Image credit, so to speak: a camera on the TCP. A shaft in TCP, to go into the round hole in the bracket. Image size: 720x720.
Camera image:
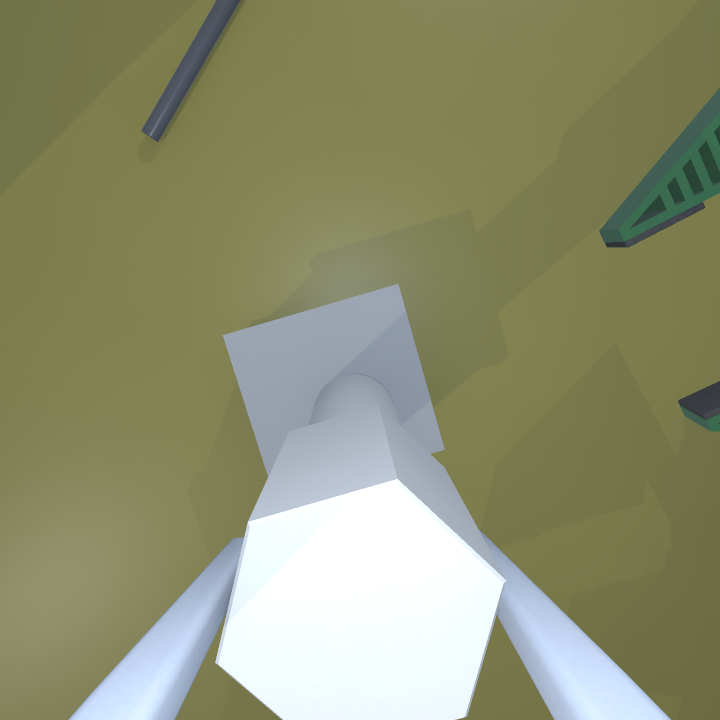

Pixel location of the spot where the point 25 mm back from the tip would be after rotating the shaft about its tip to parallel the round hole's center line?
(354, 430)

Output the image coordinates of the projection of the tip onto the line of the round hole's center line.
(354, 414)

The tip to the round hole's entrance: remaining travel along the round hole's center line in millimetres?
Can't tell exactly from nearly end-on: probably 0 to 19 mm. A side view would help.

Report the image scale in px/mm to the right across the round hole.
2.6

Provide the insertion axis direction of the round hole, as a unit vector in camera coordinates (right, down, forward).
[-0.02, -0.11, 0.99]

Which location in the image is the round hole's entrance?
(354, 413)

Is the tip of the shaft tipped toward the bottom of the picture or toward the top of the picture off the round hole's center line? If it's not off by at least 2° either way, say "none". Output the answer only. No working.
none

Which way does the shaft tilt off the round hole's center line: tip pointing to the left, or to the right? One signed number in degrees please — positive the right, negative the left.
0

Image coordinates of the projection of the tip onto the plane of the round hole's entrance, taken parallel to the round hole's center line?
(354, 413)

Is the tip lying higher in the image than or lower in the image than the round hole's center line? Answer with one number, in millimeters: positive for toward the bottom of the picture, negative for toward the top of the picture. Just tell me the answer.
0.0

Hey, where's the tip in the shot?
(354, 414)

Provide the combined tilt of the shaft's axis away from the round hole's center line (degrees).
0°
